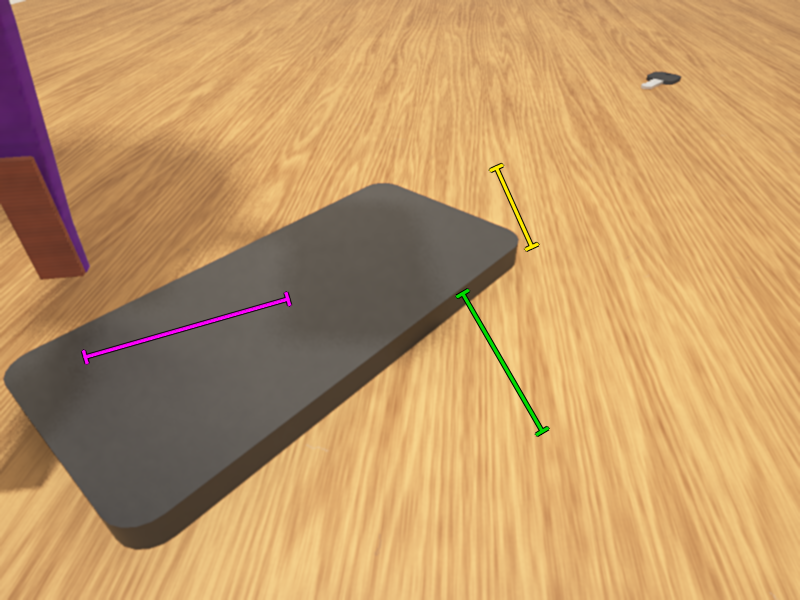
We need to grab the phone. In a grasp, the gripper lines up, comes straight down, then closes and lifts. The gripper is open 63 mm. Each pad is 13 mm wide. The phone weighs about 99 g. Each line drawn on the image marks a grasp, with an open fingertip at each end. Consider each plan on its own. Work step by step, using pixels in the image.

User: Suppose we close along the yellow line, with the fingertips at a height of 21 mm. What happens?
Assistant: Open fingertips: [496, 167] and [531, 246]
Way in: clear.
Between the pads: nothing. They close 11 mm short of it.
Answer: The fingers miss it, and close on air.

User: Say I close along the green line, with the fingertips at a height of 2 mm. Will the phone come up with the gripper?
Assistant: Open fingertips: [462, 293] and [542, 431]
Way in: a finger hits the phone at [480, 272].
Answer: No
